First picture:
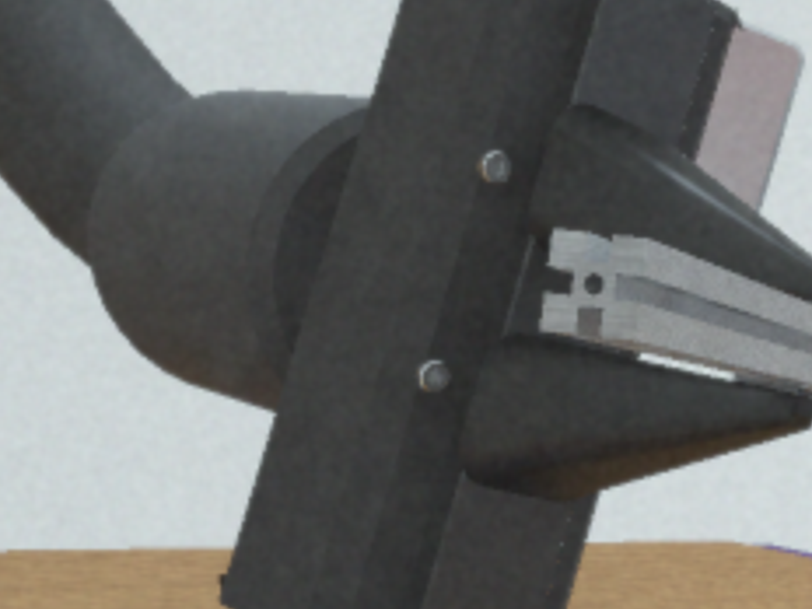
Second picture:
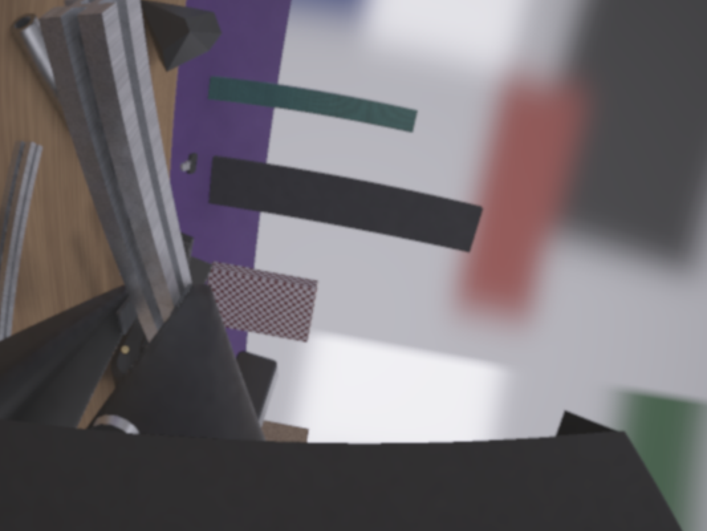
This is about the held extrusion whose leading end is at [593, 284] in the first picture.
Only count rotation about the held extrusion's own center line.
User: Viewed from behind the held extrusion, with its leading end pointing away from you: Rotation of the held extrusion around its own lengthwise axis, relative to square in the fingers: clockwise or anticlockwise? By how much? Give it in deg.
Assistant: clockwise, 7°
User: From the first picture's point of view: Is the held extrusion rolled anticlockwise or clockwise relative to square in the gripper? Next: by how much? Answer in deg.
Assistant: anticlockwise, 7°
